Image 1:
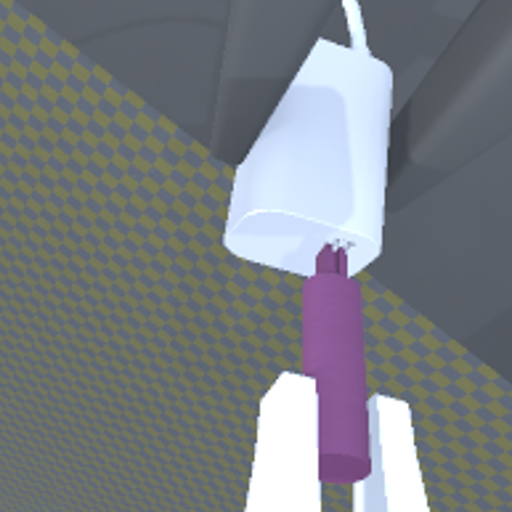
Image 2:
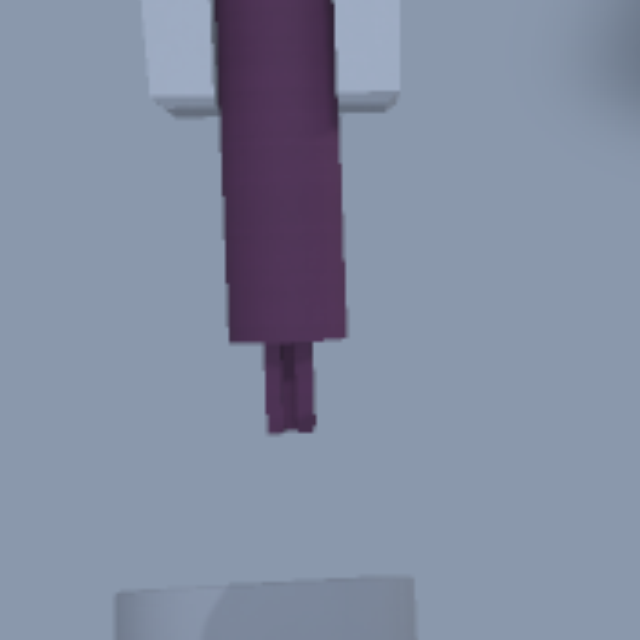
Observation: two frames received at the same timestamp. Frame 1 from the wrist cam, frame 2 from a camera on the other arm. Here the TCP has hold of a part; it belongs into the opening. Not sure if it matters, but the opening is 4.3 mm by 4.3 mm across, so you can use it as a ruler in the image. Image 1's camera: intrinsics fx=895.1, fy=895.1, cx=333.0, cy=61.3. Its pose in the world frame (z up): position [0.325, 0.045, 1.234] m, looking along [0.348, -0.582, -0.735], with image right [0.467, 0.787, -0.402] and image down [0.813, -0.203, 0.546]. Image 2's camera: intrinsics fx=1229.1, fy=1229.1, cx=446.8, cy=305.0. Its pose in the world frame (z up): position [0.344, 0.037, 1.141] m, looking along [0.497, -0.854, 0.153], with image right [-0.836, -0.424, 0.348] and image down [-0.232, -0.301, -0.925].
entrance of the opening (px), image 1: [341, 245]
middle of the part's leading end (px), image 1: [331, 252]
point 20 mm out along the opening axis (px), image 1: [332, 346]
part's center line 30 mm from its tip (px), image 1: [335, 420]
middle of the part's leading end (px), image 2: [292, 430]
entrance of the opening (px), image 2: [200, 587]
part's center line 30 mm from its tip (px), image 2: [277, 67]
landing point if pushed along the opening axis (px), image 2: [296, 576]
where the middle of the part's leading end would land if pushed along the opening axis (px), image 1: [337, 189]

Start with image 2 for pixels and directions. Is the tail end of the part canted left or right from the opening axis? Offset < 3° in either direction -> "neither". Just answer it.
neither

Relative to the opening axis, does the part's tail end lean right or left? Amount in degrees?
left, 1°

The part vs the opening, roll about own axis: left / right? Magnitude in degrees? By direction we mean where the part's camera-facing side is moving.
Can't tell exactly from this view: probably between 15° left and 22° right. I'd look again from closer, or from another side.

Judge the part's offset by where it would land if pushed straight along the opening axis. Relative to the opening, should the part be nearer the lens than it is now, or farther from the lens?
Farther

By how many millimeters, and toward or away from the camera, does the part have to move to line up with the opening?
20.3 mm away from the camera.

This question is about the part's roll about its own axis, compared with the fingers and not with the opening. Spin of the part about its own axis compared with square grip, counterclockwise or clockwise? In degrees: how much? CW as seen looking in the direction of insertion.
Unclear from this view: probably between 18° clockwise and 19° counterclockwise. A closer look or another angle would help.

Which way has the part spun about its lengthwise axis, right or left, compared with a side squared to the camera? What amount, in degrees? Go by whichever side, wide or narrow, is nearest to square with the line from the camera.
Can't tell exactly from this view: somewhere between 32° left and 5° right. A closer look or another angle would help.

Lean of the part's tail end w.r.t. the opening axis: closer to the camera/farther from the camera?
closer

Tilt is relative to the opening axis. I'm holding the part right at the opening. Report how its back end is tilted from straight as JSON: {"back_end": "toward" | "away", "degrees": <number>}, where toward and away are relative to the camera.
{"back_end": "toward", "degrees": 16}

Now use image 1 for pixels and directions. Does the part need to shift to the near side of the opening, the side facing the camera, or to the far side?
far

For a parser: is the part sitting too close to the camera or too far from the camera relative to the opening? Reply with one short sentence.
It is too close to the camera.

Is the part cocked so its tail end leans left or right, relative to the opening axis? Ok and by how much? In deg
right, 6°
